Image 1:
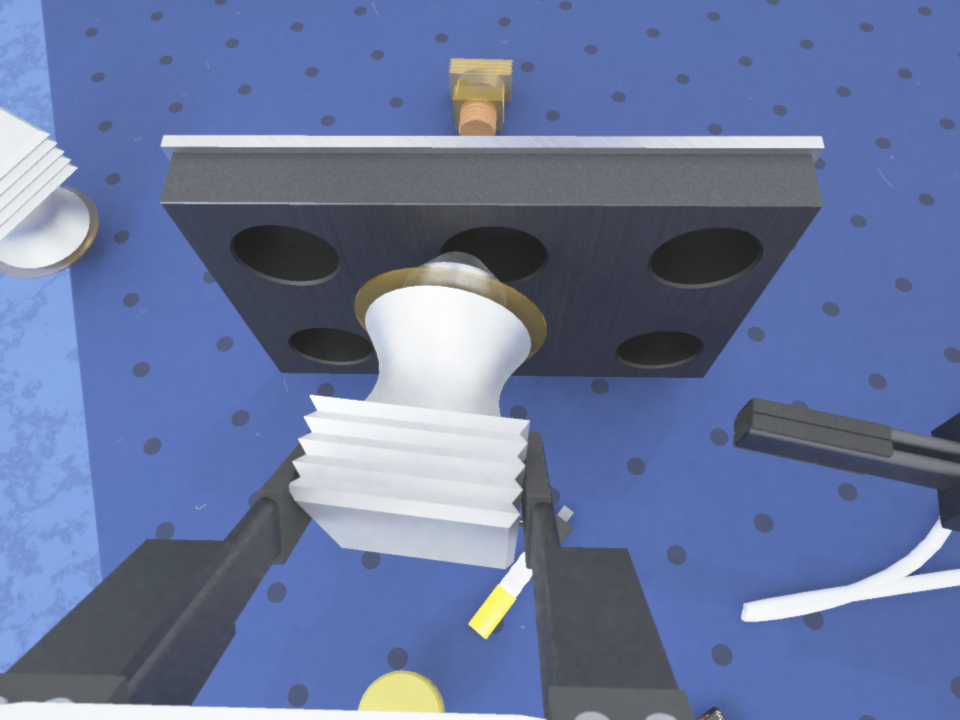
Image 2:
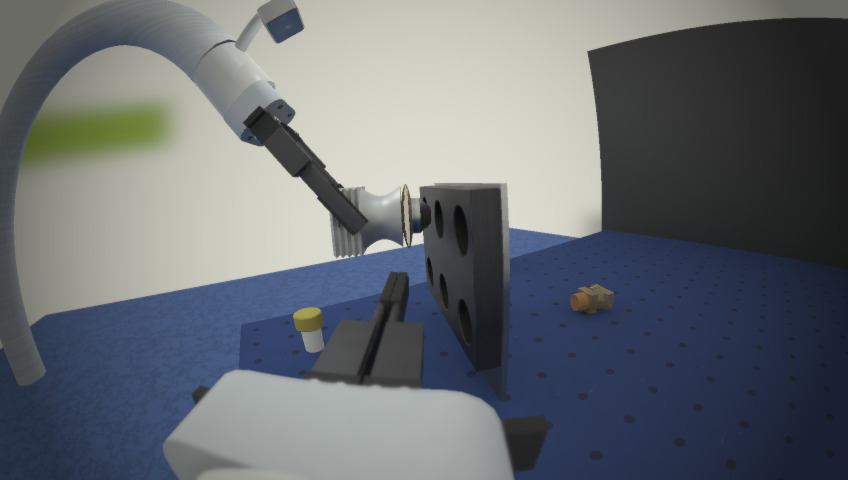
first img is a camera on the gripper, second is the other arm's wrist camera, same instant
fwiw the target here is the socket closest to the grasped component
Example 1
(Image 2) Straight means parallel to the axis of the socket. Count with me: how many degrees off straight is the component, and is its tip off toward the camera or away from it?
6 degrees, toward the camera.

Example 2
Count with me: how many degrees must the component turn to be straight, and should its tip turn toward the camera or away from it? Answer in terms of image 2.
6 degrees, away from the camera.

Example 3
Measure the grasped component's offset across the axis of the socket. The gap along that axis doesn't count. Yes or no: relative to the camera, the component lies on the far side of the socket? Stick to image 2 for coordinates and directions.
Yes

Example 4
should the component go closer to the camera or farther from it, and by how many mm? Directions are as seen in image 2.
closer to the camera, 9.8 mm

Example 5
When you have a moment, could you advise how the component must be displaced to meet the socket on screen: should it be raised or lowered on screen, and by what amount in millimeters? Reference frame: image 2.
Lowered, 4.9 mm

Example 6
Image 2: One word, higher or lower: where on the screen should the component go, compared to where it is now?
lower

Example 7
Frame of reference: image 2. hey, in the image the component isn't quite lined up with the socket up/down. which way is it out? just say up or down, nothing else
up

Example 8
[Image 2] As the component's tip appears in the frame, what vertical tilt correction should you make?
Tip tilted up
